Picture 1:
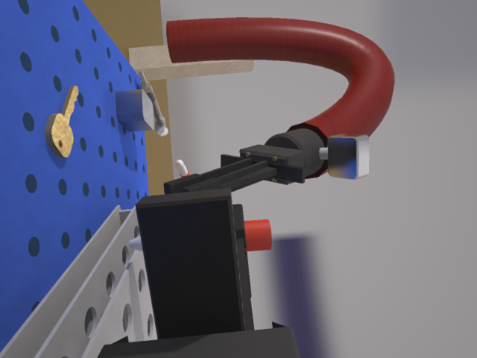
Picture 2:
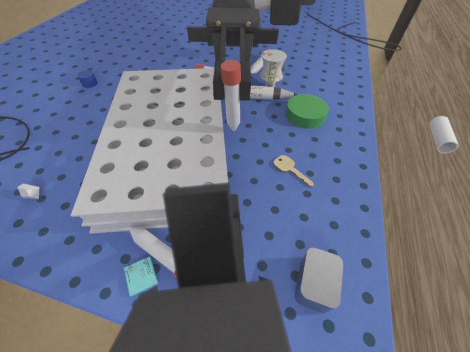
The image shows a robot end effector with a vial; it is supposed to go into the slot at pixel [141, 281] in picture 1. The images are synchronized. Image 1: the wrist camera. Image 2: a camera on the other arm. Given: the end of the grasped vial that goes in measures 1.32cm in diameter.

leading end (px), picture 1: [129, 244]
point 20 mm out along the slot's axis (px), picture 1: [177, 278]
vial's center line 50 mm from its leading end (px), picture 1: [228, 237]
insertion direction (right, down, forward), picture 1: [-1.00, 0.09, -0.02]
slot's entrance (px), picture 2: [206, 139]
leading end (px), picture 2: [233, 129]
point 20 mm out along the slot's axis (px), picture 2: [204, 123]
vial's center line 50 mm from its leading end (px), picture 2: [231, 88]
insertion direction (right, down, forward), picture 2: [-0.01, 0.61, 0.79]
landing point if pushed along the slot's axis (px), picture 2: [233, 130]
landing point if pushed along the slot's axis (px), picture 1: [127, 244]

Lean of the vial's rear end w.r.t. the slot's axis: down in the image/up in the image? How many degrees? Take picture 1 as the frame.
down, 1°

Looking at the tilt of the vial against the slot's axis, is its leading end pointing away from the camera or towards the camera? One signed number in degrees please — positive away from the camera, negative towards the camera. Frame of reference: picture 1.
-4

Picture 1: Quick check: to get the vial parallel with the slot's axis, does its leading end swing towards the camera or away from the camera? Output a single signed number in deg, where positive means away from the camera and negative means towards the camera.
4

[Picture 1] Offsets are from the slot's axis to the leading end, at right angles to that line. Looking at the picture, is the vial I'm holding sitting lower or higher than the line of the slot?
higher

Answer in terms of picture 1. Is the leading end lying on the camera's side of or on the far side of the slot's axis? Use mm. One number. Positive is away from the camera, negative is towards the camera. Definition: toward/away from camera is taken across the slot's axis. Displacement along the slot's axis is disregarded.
-23.4

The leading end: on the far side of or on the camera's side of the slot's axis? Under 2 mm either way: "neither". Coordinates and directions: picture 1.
camera's side

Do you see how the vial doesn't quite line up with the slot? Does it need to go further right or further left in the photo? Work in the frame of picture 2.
It needs to go further left.

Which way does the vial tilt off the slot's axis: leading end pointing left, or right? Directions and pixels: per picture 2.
right

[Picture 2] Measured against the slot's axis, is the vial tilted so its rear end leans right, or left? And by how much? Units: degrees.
left, 3°
